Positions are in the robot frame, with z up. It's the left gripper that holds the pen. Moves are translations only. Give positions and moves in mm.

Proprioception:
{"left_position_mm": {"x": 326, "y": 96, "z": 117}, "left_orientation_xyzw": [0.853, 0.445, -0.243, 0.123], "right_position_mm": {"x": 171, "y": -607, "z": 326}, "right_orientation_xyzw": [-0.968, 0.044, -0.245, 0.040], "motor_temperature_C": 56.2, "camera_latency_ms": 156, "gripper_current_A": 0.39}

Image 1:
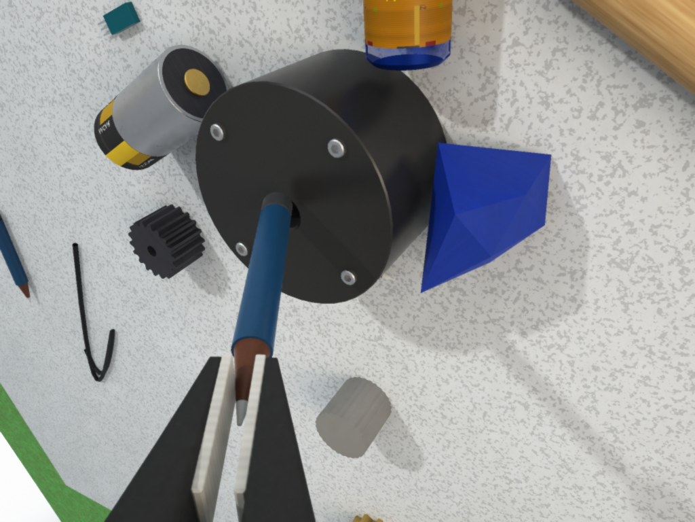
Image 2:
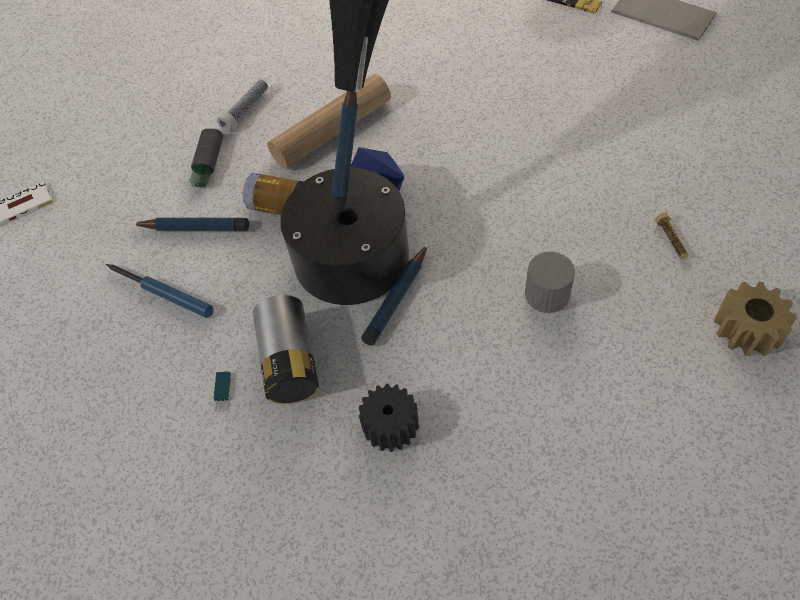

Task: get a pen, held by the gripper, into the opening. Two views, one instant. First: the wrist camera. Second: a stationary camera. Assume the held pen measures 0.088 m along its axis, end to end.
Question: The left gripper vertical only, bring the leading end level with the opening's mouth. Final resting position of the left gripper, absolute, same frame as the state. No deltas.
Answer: {"x": 326, "y": 96, "z": 112}
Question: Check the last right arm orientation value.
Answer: [-0.968, 0.044, -0.245, 0.040]
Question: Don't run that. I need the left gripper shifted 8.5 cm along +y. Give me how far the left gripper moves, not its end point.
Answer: {"x": 0, "y": 85, "z": 0}
